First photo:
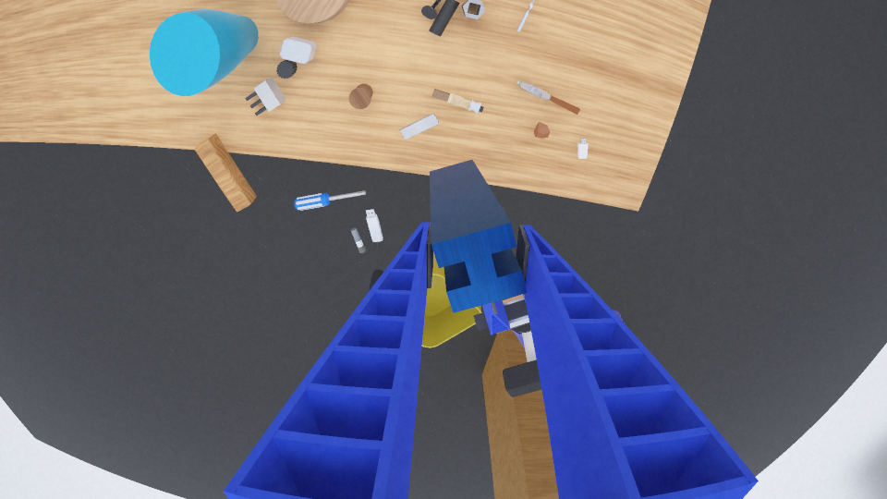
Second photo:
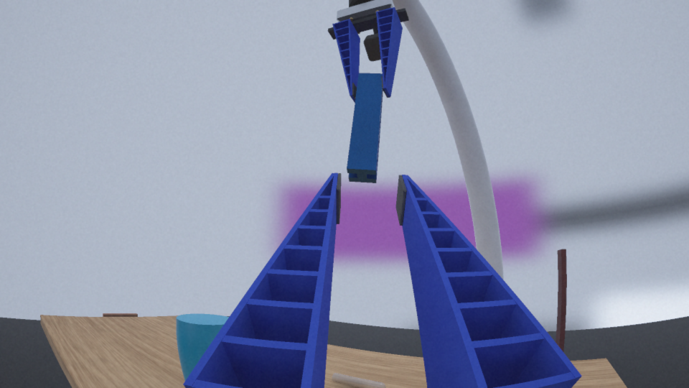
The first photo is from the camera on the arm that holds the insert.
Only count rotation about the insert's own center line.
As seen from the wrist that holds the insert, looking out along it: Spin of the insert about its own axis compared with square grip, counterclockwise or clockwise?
Counterclockwise
